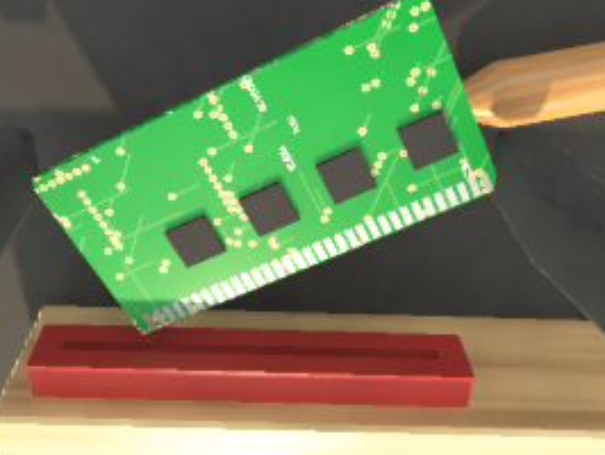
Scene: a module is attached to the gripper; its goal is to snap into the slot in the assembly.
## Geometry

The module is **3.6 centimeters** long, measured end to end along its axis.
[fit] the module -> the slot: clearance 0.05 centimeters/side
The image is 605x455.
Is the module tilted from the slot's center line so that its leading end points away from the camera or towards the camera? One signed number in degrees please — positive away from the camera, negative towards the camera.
+4
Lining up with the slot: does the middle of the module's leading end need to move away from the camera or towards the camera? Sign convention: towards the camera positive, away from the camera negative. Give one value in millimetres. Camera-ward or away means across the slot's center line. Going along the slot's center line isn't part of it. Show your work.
Leading end at (312, 263), slot at (252, 349)
Gap along the axis ≈ 17.8 mm
Pushed straight in, it lands at (306, 344)
Its miss has a component of 9.0 px away from the camera
Scale that way ≈ 3.47 px/mm
Offset = 9.0 / 3.47 = 2.6 mm
=> +2.6
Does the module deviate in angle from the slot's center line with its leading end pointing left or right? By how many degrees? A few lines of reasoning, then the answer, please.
Leading end at (312, 263)
30 mm back along its center line: (232, 122)
If it were straight, that would be at (324, 101)
The difference has a component of 90.2 px left
At about 6.35 px/mm, that's 90.2 / 6.35 = 14.2 mm
Its rear end leans asin(14.2 / 30) = 28° that way, so its leading end points right
=> 28° right
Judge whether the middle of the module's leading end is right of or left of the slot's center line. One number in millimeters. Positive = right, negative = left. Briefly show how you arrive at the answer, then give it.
Leading end at (312, 263), slot at (252, 349)
Gap along the axis ≈ 17.8 mm
Pushed straight in, it lands at (306, 344)
Its miss has a component of 53.9 px right
Scale that way ≈ 5.39 px/mm
Offset = 53.9 / 5.39 = 10.0 mm
=> +10.0
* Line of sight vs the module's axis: 57°
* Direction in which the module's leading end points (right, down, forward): [0.45, 0.78, 0.43]
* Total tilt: 29°
